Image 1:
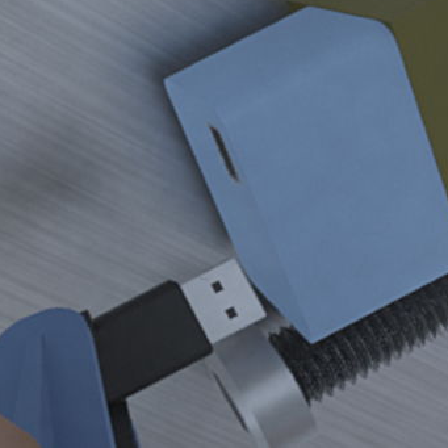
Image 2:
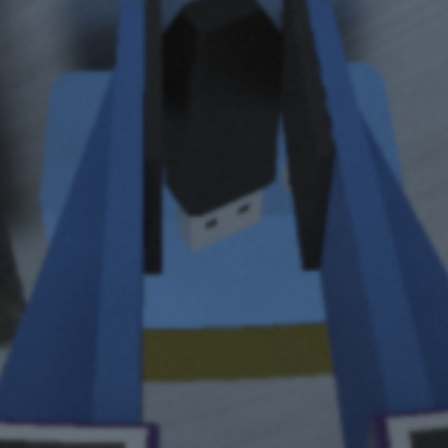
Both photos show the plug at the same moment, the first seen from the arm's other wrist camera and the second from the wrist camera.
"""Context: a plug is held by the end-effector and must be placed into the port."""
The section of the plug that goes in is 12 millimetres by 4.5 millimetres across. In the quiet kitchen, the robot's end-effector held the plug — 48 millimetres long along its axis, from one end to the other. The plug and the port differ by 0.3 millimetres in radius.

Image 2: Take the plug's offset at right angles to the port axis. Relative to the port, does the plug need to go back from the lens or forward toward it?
Back from the lens, 18.9 mm.

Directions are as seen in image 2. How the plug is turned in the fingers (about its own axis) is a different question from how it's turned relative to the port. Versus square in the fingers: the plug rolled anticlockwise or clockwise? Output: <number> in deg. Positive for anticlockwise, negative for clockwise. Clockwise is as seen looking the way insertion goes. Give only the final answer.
27

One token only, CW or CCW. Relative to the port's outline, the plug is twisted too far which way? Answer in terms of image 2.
CCW

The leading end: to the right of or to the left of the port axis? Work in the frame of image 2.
left

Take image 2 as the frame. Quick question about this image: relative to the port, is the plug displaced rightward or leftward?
It's displaced leftward.
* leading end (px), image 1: [248, 285]
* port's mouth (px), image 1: [224, 153]
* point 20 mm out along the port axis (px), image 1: [138, 197]
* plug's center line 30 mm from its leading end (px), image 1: [108, 357]
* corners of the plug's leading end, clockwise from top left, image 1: [229, 256], [234, 256], [267, 315], [261, 313]
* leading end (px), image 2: [219, 226]
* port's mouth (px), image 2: [325, 174]
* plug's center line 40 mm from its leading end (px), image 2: [221, 52]
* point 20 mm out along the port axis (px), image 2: [334, 98]
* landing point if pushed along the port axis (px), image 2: [219, 261]
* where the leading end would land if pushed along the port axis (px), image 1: [294, 261]
